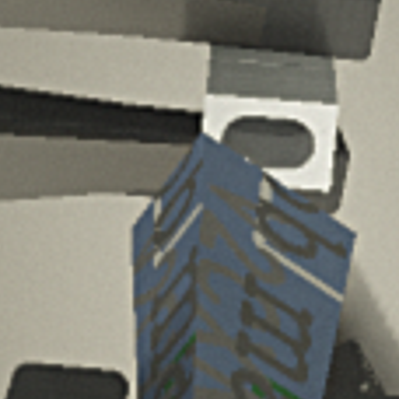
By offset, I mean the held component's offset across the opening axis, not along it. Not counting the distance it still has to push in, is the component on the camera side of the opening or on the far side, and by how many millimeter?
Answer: On the camera side, 3 mm.
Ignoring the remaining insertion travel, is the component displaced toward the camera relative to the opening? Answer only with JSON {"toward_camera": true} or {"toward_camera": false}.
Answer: {"toward_camera": true}
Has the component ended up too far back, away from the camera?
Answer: No
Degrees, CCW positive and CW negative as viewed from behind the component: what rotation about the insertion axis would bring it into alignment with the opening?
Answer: 30.5°
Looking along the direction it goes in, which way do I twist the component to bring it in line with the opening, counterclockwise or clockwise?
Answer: Twist it 30.5° counterclockwise.
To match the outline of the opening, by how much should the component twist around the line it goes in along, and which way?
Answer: Anticlockwise, 30.5°.
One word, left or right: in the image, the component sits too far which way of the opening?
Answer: left
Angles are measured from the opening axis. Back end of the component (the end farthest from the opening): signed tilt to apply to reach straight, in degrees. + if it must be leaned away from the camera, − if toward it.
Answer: 1.6°
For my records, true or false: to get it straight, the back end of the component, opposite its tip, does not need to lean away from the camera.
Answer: False
